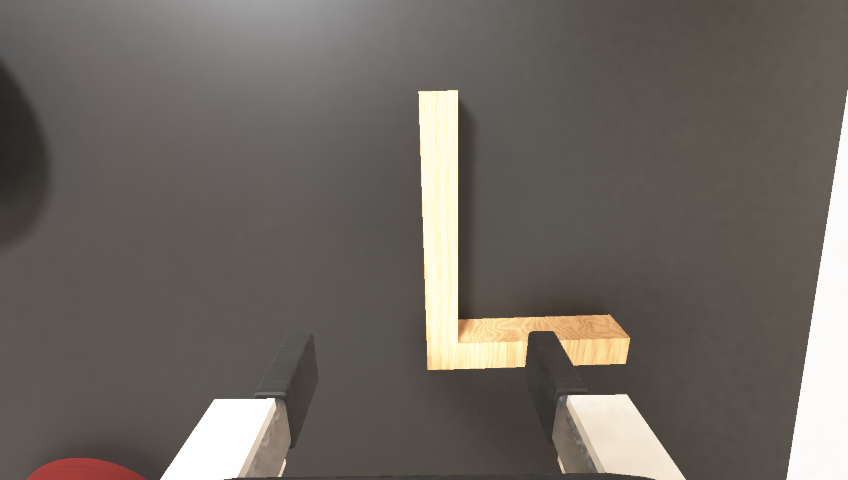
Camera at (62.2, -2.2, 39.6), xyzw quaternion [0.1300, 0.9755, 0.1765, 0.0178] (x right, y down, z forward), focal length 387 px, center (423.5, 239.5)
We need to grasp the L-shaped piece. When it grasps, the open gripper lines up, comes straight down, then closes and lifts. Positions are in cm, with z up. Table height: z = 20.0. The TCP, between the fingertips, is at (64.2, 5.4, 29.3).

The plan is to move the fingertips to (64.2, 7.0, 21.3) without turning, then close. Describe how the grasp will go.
It's held firmly, and lifts cleanly.
